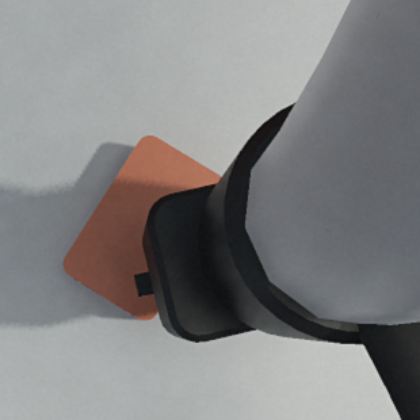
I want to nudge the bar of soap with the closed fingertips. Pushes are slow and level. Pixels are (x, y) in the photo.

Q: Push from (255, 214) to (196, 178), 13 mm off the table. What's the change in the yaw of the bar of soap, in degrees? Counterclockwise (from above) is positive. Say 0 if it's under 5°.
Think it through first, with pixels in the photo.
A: In the photo, it goes mostly left.
The center of mass is at (146, 229).
The push's line passes above the center of mass.
Pushing left, above the center of mass, turns it counterclockwise.
Answer: 30
